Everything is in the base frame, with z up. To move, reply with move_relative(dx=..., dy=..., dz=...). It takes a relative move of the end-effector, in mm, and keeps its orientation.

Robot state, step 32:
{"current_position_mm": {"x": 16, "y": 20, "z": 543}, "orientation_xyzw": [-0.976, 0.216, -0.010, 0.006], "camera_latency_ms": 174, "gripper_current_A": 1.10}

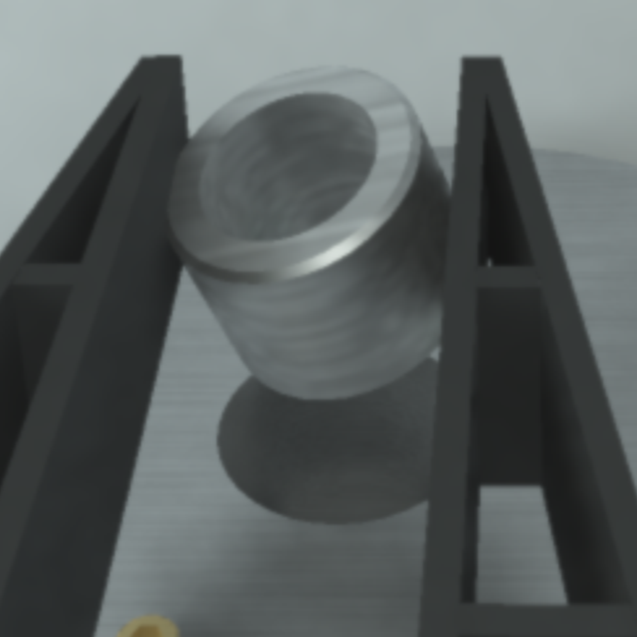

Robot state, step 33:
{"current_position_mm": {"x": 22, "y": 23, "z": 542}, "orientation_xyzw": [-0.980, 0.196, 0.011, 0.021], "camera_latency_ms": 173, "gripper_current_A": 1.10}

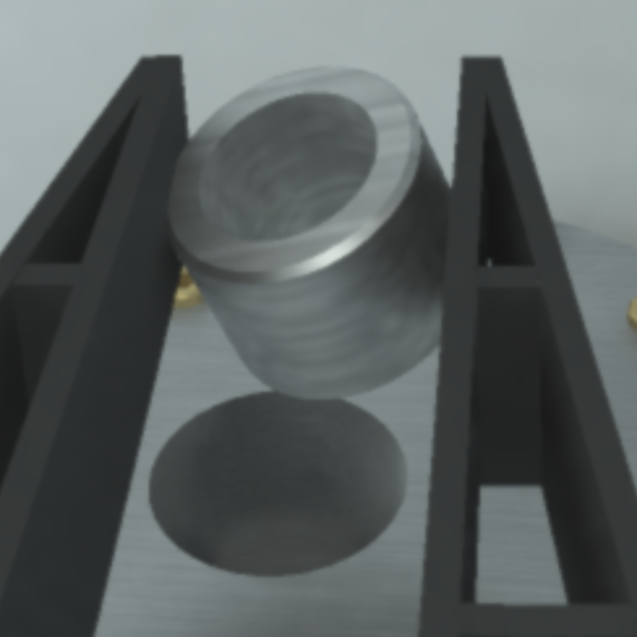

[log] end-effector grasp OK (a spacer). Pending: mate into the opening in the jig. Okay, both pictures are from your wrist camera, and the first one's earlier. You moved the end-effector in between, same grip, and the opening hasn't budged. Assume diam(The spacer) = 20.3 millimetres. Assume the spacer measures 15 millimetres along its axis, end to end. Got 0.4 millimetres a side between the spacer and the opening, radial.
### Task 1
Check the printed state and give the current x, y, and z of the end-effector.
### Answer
{"x": 22, "y": 23, "z": 542}
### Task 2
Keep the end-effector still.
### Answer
move_relative(dx=0, dy=0, dz=0)
